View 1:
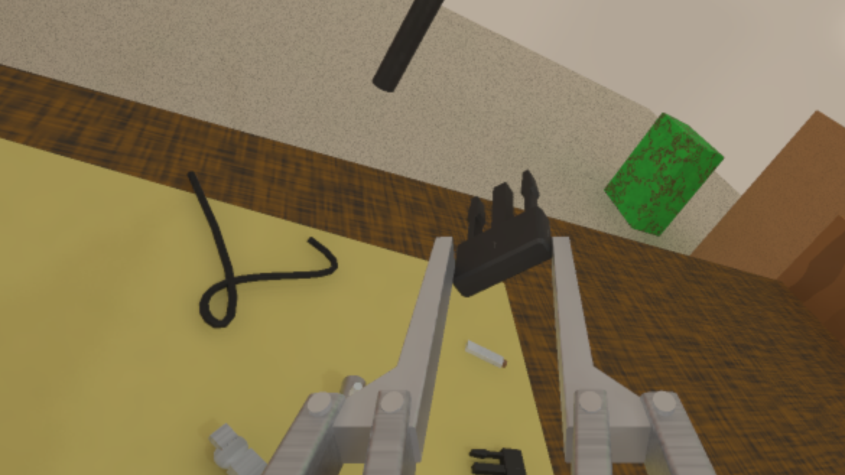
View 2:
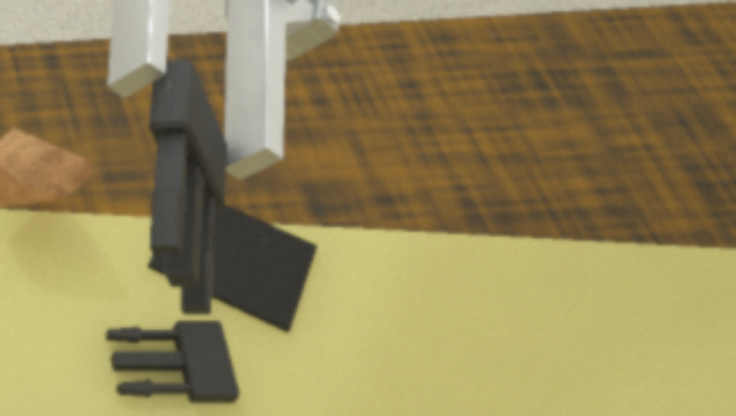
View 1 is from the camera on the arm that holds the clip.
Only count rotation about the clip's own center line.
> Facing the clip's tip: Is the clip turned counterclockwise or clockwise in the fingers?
clockwise
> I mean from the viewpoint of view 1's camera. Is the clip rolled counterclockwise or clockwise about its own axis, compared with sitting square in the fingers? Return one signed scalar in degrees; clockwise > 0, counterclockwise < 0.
-29
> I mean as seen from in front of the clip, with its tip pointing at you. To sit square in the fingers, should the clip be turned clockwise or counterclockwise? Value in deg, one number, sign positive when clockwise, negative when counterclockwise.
-29
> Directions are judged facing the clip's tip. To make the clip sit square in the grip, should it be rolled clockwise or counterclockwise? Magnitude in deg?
29° counterclockwise
